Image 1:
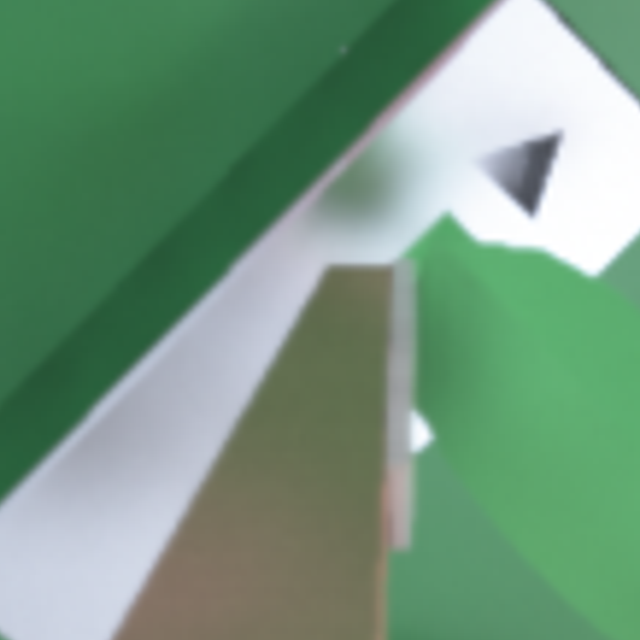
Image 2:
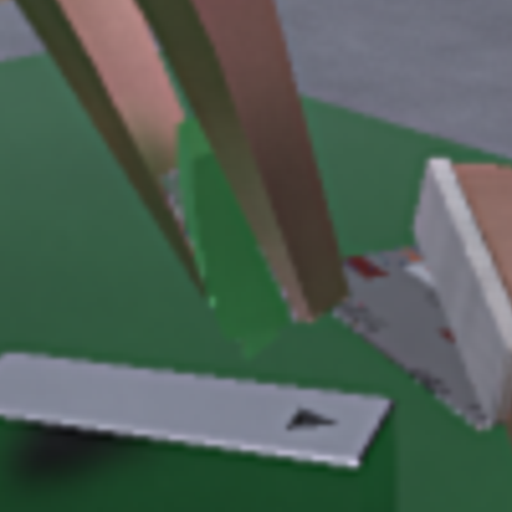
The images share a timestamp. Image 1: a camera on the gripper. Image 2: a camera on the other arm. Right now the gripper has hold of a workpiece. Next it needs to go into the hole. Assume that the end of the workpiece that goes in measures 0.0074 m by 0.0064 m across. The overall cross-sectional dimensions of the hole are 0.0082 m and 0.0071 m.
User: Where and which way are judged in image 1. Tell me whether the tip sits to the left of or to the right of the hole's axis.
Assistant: left
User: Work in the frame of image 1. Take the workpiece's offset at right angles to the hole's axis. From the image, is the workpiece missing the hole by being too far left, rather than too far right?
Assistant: Yes
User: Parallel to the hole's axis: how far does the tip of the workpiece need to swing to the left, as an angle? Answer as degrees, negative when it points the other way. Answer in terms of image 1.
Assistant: -13.5
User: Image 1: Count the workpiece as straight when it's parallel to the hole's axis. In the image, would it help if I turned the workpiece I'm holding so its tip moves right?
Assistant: Yes
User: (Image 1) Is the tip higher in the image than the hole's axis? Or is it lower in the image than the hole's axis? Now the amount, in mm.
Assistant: lower, 3 mm
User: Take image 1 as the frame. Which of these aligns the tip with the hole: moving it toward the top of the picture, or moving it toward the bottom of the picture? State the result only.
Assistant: up
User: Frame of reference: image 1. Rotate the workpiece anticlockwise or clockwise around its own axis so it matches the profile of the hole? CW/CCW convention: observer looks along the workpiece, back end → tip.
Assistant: clockwise
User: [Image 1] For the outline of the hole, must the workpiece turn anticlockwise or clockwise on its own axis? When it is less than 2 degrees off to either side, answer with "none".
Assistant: clockwise
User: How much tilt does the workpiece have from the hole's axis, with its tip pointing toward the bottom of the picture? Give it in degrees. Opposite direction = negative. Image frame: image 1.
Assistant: -14.1
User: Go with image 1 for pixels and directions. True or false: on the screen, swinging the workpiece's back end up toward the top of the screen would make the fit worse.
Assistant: False
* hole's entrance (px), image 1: [523, 171]
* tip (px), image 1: [428, 257]
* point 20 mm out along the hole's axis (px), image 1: [601, 241]
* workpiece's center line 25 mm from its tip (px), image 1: [598, 442]
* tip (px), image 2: [254, 343]
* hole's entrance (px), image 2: [308, 420]
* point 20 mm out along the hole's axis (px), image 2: [306, 300]
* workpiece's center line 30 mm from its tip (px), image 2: [227, 193]
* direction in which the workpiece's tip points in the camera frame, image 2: [0.24, 0.78, 0.58]
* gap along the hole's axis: 10 mm
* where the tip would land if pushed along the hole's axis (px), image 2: [255, 400]
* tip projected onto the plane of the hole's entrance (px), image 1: [400, 221]
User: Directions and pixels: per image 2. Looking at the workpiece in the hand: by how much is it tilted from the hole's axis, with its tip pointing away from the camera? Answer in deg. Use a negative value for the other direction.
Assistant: 18.9
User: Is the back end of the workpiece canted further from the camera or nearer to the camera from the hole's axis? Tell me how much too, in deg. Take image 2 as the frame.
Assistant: nearer, 18.9 degrees
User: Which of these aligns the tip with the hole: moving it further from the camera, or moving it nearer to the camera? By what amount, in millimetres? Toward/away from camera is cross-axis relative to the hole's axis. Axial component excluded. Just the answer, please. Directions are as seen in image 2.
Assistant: nearer, 7 mm
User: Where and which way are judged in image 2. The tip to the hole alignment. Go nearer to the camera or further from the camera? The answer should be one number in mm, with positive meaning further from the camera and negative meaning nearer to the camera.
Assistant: -7
